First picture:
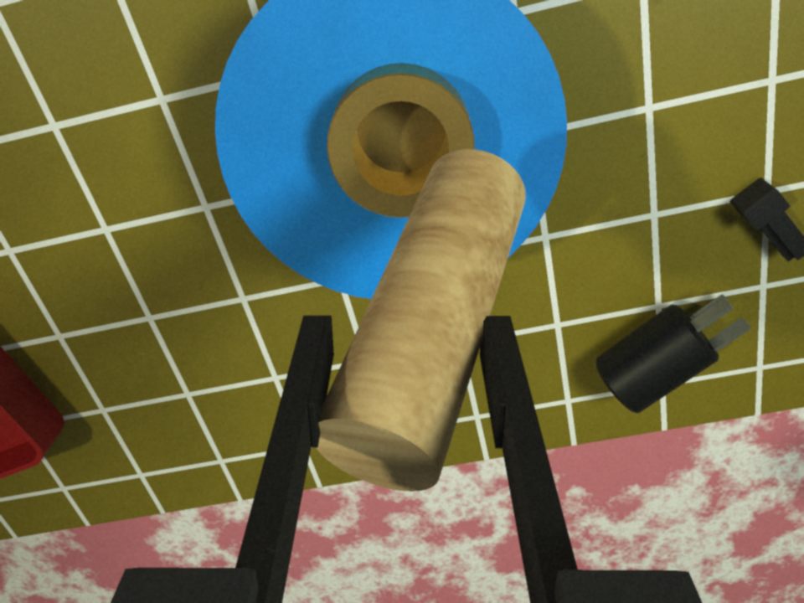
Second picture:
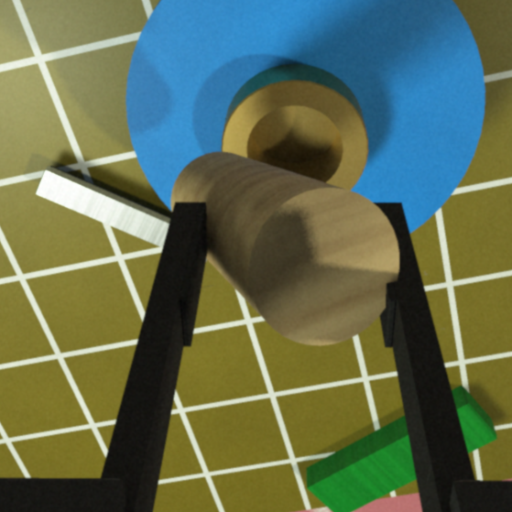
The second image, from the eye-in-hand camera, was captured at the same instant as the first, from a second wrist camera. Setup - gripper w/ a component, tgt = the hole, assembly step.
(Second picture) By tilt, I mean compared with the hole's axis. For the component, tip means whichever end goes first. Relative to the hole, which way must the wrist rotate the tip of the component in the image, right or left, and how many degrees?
Right, 16 degrees
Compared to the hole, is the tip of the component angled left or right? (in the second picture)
Left.
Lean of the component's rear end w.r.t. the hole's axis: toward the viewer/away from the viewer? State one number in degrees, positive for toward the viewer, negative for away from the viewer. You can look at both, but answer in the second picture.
22
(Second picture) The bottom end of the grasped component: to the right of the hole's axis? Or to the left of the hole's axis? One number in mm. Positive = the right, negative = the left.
-17.7
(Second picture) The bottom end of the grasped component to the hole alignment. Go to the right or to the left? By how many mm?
17.7 mm right
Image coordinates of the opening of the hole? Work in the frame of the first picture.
(400, 150)
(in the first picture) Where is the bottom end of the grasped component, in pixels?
(476, 190)
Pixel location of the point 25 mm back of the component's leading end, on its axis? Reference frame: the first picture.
(446, 267)
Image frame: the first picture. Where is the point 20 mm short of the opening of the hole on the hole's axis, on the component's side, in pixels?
(399, 175)
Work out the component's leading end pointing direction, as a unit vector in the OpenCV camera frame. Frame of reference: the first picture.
[0.31, -0.74, 0.60]
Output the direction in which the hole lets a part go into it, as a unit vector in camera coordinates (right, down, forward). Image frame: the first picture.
[0.01, -0.51, 0.86]
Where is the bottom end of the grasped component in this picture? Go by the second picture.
(220, 200)
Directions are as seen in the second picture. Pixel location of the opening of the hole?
(294, 150)
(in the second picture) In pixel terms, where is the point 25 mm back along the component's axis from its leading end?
(246, 217)
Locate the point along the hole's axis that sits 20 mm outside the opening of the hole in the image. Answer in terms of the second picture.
(295, 185)
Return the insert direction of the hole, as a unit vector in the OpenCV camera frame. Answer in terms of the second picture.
[0.01, -0.47, 0.88]
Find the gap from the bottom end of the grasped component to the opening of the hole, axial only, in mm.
28.6
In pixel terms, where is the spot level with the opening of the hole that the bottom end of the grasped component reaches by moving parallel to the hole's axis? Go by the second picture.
(228, 149)
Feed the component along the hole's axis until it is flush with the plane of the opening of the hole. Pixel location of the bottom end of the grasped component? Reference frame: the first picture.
(466, 151)
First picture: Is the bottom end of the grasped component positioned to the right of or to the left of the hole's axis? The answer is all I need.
Right
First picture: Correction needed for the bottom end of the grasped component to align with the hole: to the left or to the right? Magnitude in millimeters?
17.6 mm left
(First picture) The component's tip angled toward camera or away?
toward
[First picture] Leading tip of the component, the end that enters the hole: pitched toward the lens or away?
Toward the lens
